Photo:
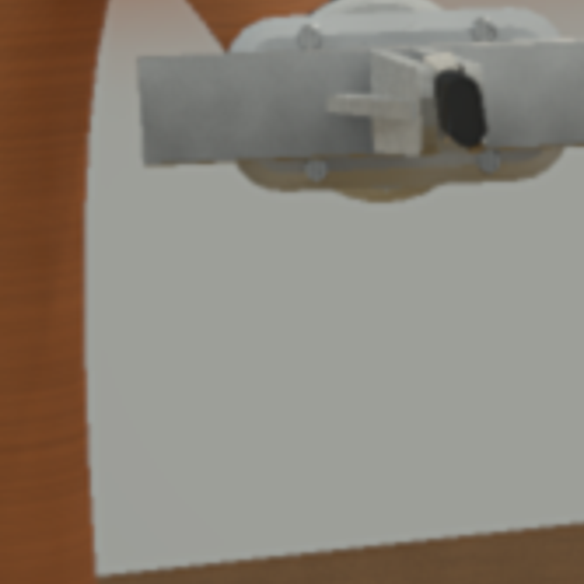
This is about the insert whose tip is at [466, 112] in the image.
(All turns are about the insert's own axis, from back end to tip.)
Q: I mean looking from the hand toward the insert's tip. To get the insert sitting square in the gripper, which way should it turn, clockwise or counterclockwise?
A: counterclockwise
